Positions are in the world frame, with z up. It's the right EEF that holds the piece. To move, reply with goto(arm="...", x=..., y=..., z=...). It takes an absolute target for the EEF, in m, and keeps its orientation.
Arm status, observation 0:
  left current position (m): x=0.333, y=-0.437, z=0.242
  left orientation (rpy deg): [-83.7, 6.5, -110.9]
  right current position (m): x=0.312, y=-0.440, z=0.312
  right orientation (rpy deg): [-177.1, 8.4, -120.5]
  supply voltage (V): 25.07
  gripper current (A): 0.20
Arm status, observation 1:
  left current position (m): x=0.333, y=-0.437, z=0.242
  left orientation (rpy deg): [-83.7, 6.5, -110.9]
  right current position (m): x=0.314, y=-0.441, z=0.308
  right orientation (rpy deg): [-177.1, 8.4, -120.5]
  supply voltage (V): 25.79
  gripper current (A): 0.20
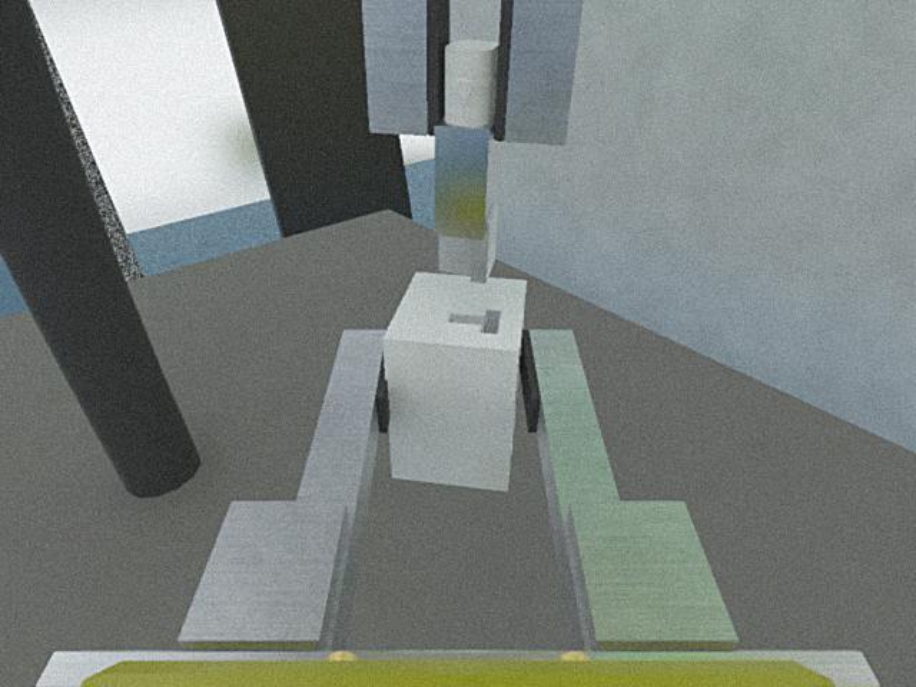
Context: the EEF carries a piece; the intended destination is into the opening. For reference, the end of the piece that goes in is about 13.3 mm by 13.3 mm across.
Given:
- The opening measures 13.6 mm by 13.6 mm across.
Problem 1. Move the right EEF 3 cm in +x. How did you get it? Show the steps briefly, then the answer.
Now at x=0.314, y=-0.441, z=0.308
Move by x=0.030, y=0.000, z=0.000
x: 0.314 + 0.030 = 0.344
y: -0.441 + 0.000 = -0.441
z: 0.308 + 0.000 = 0.308
Answer: goto(arm="right", x=0.344, y=-0.441, z=0.308)
